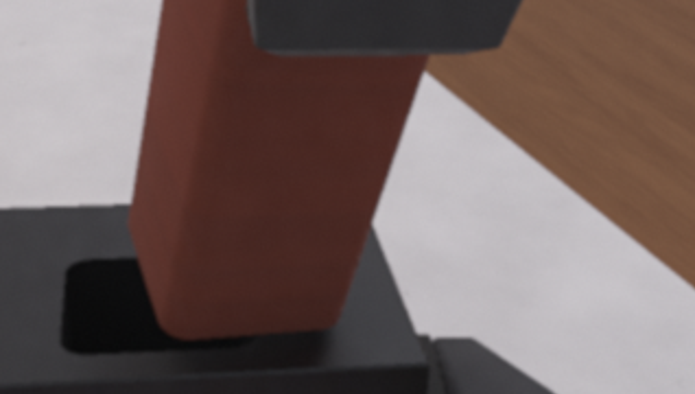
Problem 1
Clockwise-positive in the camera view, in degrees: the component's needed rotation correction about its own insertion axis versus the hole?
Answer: 12°
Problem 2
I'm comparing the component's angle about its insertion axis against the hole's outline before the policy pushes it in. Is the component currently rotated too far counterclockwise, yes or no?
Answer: Yes.
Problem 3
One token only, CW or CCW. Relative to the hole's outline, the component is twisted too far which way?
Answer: CCW
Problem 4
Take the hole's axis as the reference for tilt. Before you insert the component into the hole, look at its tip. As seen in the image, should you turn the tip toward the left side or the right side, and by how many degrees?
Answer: The right side, 10 degrees
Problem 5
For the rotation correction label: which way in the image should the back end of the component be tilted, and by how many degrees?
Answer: Left, 10°
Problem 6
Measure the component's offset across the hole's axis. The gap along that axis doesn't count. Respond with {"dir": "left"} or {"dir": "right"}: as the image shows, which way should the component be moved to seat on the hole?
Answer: {"dir": "left"}
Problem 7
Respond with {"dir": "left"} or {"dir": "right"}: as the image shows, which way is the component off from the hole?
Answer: {"dir": "right"}
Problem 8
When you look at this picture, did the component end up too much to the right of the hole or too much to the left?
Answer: right
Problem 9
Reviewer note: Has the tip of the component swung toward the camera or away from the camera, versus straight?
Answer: The tip has swung 13° away from the camera.
